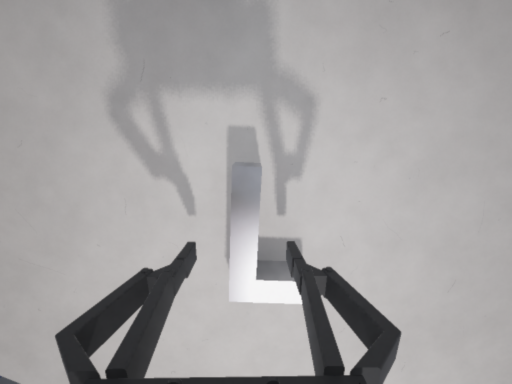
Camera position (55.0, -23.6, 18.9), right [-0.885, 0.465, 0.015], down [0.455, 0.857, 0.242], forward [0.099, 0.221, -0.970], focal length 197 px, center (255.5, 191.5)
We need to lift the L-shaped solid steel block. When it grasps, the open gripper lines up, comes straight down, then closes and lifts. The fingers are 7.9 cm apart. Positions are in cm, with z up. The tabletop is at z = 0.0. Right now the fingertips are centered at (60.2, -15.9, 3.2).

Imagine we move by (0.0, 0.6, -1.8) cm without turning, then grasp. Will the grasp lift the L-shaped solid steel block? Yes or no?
Yes

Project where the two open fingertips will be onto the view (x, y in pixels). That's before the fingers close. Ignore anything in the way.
(204, 245) and (285, 245)

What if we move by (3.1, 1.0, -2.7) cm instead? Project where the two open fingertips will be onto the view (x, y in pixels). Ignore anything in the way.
(183, 256) and (259, 256)

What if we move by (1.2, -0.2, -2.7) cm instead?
(192, 239) and (270, 239)

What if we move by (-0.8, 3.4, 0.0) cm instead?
(223, 276) and (309, 276)

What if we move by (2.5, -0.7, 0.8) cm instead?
(164, 261) and (258, 261)

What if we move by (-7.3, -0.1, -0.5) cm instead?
(269, 210) and (360, 210)

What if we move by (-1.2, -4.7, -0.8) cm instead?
(182, 196) and (274, 196)

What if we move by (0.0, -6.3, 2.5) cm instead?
(138, 197) and (253, 197)
